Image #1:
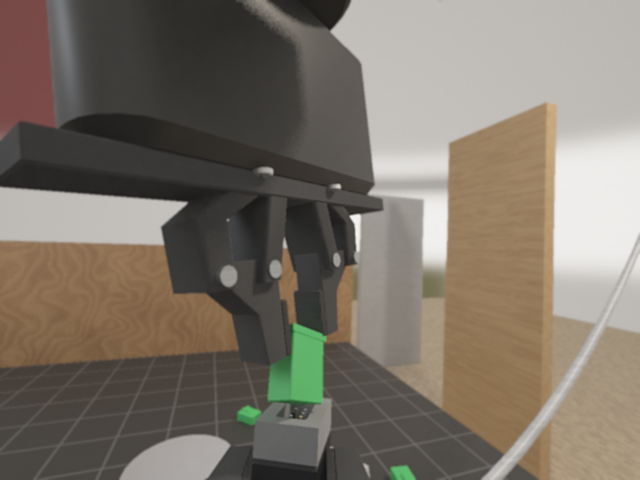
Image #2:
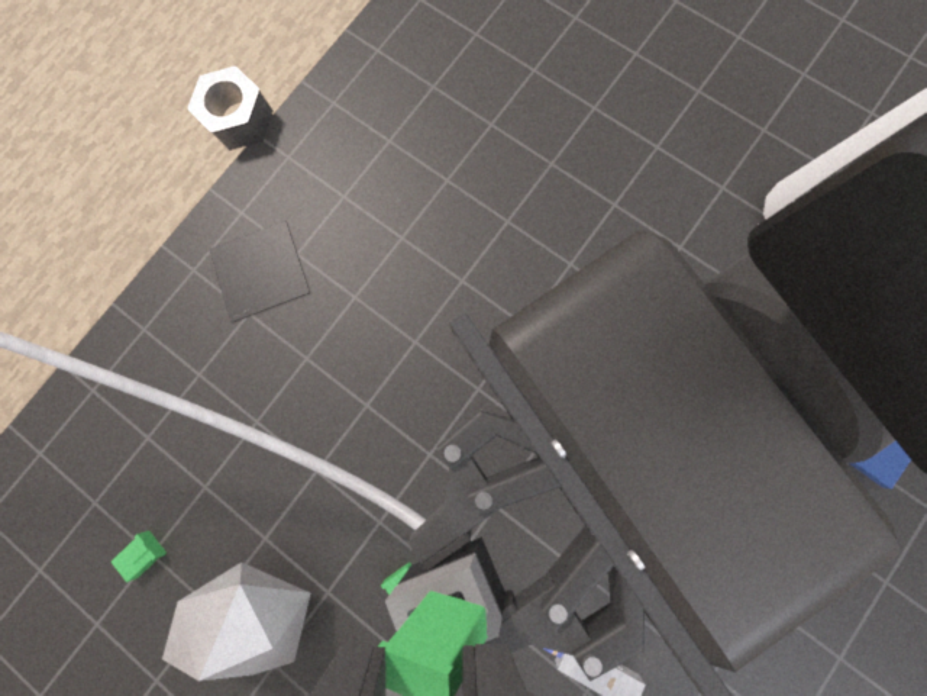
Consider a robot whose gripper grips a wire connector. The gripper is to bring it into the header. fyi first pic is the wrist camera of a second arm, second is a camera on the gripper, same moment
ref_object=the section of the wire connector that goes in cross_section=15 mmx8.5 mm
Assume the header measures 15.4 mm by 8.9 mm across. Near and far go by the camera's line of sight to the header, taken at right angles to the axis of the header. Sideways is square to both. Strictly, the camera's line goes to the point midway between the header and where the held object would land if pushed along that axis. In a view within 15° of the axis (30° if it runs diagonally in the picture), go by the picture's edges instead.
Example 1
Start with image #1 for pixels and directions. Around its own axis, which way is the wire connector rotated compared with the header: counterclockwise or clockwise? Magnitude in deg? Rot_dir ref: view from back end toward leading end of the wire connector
25.3° clockwise
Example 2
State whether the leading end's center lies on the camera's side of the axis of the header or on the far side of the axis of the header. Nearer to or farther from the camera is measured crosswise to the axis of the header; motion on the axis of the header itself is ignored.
Camera's side
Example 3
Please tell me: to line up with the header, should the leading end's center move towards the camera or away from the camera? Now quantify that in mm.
6 mm away
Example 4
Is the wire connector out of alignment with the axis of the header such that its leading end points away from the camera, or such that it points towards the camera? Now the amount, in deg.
21.3° towards
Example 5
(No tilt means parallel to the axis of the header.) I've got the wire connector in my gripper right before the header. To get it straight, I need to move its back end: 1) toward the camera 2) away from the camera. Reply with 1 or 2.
1
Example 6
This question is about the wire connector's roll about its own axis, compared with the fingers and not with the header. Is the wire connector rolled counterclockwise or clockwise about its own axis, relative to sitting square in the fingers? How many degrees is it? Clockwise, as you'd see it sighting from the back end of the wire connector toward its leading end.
3.1° counterclockwise
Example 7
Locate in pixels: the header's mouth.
[297, 408]
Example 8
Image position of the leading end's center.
[295, 402]
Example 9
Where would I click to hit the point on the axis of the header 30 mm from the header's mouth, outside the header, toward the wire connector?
[302, 305]
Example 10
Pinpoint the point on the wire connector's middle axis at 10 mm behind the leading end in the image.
[297, 365]
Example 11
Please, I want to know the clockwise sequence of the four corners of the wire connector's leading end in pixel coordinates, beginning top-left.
[266, 401], [290, 400], [323, 404], [300, 404]
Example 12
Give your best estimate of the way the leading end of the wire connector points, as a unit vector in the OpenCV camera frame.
[-0.01, 0.86, -0.51]
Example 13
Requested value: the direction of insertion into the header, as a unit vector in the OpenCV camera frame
[-0.04, 0.99, -0.17]
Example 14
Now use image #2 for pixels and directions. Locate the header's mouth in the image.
[440, 618]
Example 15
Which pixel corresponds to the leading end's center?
[457, 613]
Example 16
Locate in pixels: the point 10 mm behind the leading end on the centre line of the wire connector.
[437, 644]
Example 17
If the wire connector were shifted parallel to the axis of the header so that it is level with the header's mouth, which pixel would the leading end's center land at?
[460, 606]
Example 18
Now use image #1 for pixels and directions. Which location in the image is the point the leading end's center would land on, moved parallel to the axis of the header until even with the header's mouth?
[295, 416]
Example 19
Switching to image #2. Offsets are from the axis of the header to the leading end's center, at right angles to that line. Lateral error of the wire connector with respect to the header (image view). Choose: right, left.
Right
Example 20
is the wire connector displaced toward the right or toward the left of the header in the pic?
toward the right
